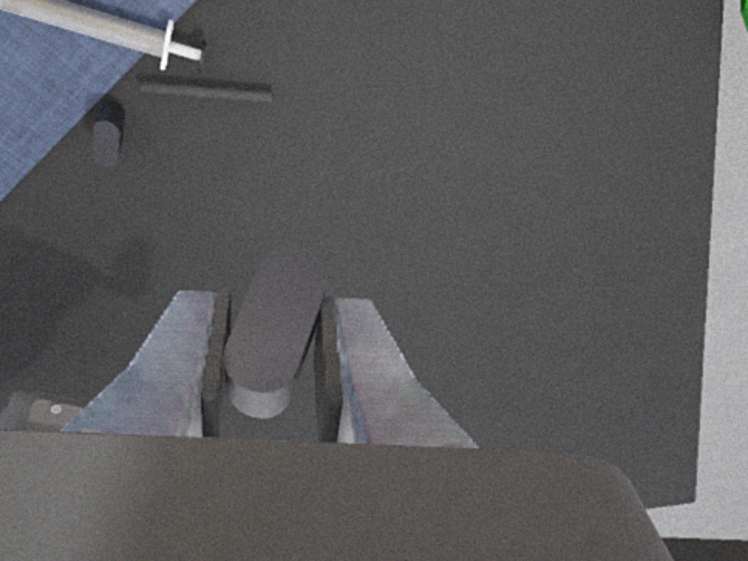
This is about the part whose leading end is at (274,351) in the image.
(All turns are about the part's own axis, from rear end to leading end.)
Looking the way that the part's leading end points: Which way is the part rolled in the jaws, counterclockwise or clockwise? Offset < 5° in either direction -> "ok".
clockwise
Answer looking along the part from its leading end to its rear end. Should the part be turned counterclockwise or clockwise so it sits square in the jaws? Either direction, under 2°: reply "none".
clockwise
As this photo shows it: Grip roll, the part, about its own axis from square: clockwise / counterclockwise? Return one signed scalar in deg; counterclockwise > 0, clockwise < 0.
-17
